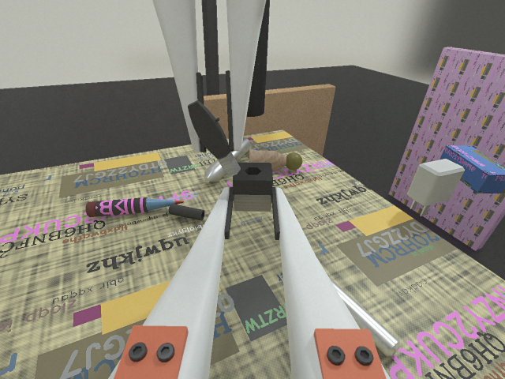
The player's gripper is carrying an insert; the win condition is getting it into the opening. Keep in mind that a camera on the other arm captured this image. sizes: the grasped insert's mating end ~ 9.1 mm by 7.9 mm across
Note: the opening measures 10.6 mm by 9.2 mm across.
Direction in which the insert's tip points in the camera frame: [0.43, 0.73, 0.54]
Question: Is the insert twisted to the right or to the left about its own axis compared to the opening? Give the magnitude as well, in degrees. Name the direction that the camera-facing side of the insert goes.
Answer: Hard to tell from this view: somewhere between 16° left and 13° right. I'd look again from closer, or from another side.
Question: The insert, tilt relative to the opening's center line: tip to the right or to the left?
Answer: Right
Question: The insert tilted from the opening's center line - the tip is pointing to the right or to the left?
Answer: Right
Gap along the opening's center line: 6.7 mm
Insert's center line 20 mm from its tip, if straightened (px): (232, 137)
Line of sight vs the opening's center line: 61°
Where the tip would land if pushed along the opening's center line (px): (234, 182)
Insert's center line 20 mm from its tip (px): (215, 142)
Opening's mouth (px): (252, 171)
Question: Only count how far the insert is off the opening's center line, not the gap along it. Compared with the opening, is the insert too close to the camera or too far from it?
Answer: Too close
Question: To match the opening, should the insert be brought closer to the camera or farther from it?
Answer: Farther
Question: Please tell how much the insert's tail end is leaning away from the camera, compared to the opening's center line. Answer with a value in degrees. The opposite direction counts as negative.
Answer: -2
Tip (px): (233, 171)
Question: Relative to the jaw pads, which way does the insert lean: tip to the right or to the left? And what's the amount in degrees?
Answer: 22° right
